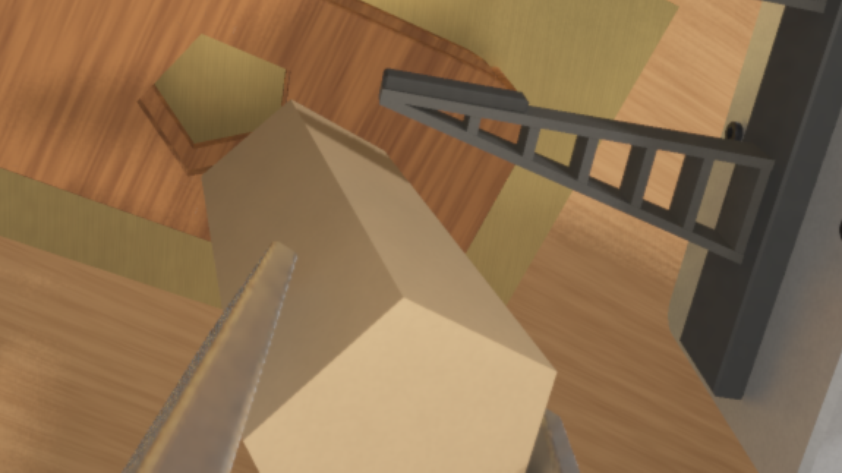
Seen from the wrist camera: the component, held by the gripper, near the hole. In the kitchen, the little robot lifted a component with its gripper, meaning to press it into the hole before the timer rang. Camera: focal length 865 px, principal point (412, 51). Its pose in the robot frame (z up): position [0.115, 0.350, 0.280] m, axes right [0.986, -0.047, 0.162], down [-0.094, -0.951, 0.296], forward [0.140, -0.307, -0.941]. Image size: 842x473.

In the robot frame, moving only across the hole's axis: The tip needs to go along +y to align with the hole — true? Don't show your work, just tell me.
yes
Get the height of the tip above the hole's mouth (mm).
41.4 mm
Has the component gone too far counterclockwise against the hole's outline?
No
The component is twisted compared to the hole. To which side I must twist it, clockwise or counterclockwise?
Counterclockwise
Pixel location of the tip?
(297, 191)
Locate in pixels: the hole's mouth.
(219, 109)
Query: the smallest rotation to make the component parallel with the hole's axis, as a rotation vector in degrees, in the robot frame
[4, -7, 0]
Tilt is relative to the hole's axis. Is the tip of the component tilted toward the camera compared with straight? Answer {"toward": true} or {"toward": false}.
{"toward": false}
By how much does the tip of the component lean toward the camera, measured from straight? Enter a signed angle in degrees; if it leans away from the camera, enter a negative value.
-4.7°
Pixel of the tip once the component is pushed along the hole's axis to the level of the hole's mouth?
(291, 115)
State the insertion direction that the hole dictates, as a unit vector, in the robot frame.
[0.00, 0.00, -1.00]
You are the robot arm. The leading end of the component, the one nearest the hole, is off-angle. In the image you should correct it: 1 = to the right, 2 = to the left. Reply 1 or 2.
1
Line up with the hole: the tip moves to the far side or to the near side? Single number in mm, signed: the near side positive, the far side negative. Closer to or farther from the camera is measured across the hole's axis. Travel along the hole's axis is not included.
1.3
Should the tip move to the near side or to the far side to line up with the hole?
near side
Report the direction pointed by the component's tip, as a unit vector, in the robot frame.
[-0.13, -0.07, -0.99]
